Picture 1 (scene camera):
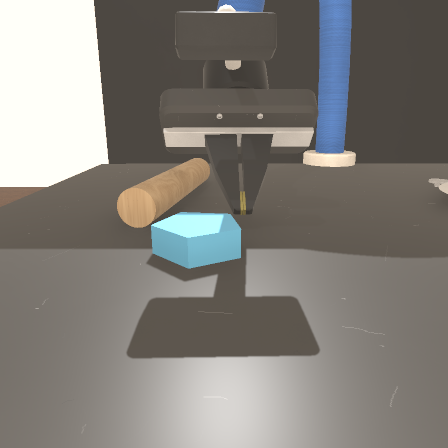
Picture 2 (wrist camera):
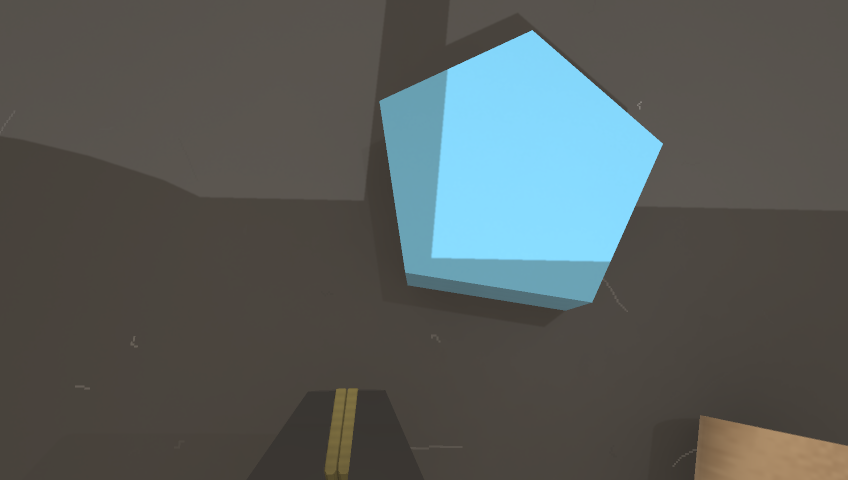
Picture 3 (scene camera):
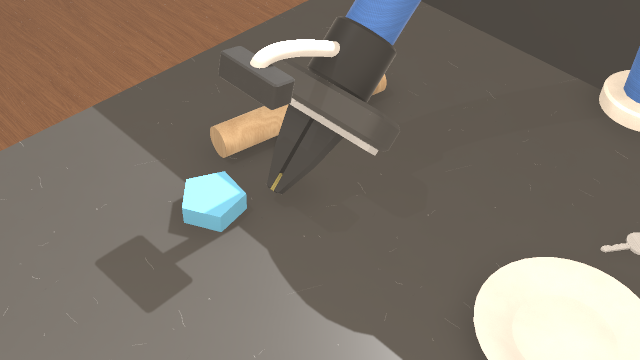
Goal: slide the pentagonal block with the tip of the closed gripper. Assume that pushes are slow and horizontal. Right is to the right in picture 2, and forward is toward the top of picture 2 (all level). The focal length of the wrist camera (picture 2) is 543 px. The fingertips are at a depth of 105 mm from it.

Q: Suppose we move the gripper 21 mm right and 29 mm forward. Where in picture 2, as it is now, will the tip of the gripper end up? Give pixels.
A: [454, 250]

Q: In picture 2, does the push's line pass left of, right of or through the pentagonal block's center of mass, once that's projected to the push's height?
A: Through it

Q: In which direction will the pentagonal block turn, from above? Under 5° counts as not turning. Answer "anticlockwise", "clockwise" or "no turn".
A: no turn

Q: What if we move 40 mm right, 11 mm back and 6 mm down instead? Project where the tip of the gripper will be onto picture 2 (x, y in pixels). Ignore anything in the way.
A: [551, 454]
